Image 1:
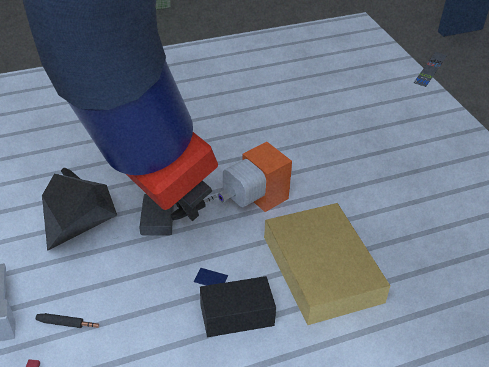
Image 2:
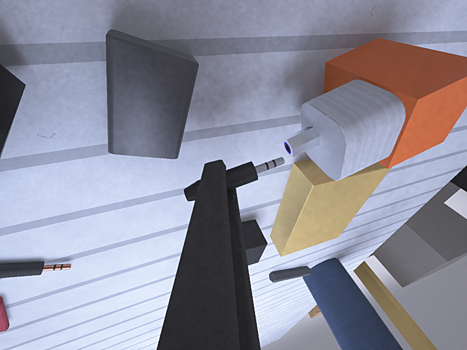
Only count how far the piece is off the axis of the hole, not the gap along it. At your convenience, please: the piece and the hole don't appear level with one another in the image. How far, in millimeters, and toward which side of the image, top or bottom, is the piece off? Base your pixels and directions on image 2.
Toward the bottom, 4 mm
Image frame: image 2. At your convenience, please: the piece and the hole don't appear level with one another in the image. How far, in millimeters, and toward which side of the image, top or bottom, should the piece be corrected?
Toward the top, 4 mm
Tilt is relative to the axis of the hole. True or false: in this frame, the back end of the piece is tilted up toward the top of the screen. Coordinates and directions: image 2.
True
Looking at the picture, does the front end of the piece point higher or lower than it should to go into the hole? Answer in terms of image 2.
lower
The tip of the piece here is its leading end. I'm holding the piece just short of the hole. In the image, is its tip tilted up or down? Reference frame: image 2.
Down
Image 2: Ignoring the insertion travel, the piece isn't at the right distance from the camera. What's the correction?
Move it farther from the camera.
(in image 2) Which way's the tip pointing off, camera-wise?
Away from the camera.
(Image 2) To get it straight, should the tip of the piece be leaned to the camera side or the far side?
Lean it 2° to the camera side.
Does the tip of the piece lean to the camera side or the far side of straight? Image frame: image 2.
It leans to the far side, by 2°.
